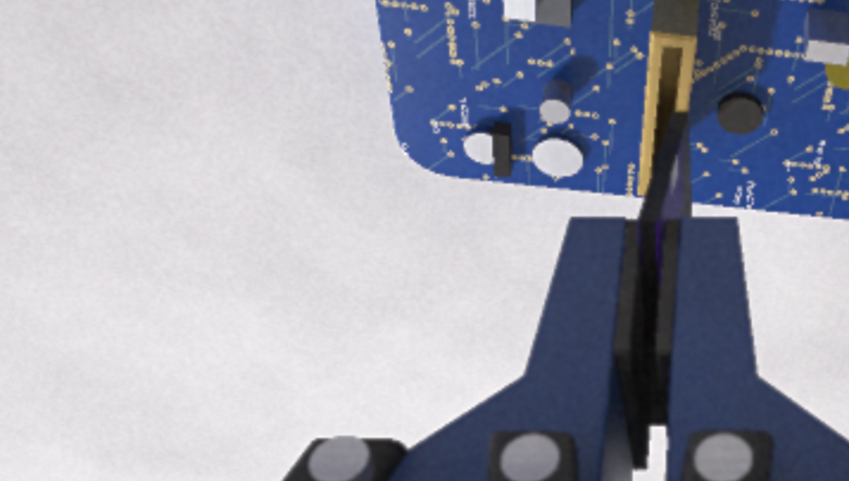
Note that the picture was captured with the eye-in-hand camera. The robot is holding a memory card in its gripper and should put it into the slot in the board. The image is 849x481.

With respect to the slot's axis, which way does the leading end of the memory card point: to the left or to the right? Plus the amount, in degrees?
4° right

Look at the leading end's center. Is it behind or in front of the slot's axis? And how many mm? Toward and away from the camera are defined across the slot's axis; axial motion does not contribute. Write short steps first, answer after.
Leading end at (683, 203), slot at (664, 124)
Gap along the axis ≈ 12.3 mm
Pushed straight in, it lands at (687, 137)
Its miss has a component of 11.8 px away from the viewer
Scale that way ≈ 5.86 px/mm
Offset = 11.8 / 5.86 = 2.0 mm
So: 2.0 mm behind

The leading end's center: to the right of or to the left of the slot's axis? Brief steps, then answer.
Leading end at (683, 203), slot at (664, 124)
Gap along the axis ≈ 12.3 mm
Pushed straight in, it lands at (687, 137)
Its miss has a component of 24.0 px to the right
Scale that way ≈ 7.6 px/mm
Offset = 24.0 / 7.6 = 3.2 mm
So: Right

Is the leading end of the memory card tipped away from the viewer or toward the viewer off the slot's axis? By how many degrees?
21° away

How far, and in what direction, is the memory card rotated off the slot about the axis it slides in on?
9 degrees counterclockwise

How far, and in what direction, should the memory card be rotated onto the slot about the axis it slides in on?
9 degrees clockwise
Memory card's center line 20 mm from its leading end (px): (666, 274)
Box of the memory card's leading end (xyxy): [672, 110, 694, 287]
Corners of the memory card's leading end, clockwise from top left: (672, 110), (689, 110), (694, 287), (678, 287)
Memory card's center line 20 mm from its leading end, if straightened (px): (676, 325)
